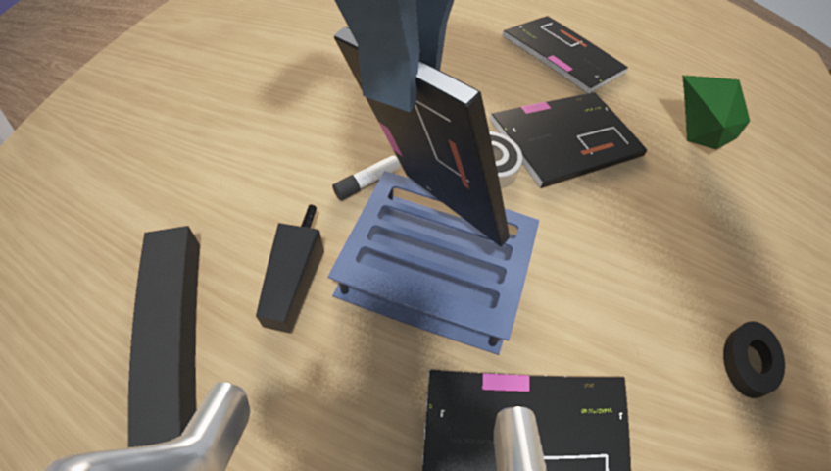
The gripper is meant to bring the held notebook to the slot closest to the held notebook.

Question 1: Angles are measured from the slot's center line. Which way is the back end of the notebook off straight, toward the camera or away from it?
Toward the camera, by 11.4°.

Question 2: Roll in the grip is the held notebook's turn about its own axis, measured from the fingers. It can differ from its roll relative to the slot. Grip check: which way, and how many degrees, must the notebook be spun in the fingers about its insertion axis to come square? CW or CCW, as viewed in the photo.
CCW 22.2°

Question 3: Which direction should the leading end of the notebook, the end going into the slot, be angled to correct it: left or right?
left

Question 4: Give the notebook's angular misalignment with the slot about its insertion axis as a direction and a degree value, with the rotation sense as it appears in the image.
clockwise 26.8 deg
